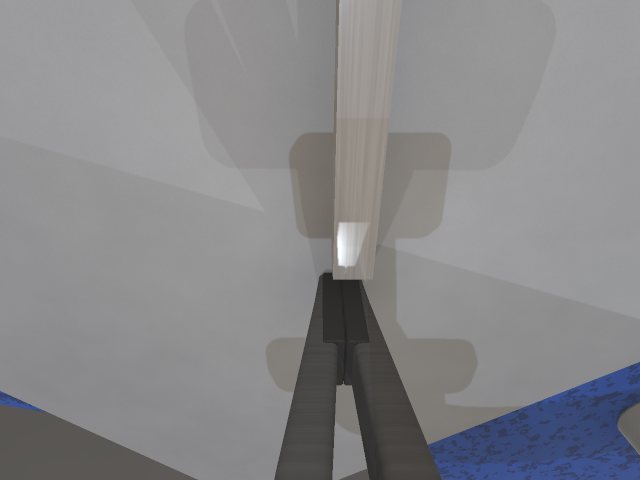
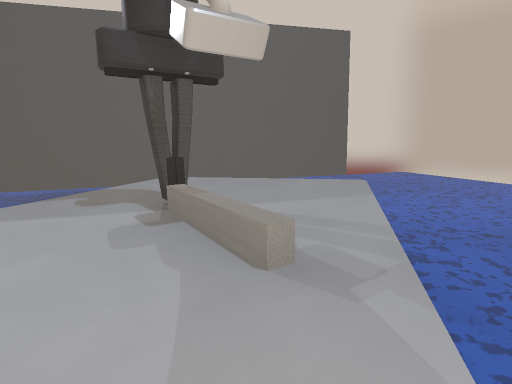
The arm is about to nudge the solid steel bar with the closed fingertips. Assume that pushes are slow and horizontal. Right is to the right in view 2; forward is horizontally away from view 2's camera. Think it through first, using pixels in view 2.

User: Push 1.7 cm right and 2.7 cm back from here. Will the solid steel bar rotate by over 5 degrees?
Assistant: Center of mass: (210, 212)
Path: (174, 198) to (183, 202)
Looking along the push, its line passes 0.3 cm left of the center of mass.
That leaves almost no lever to turn it.
Answer: No.
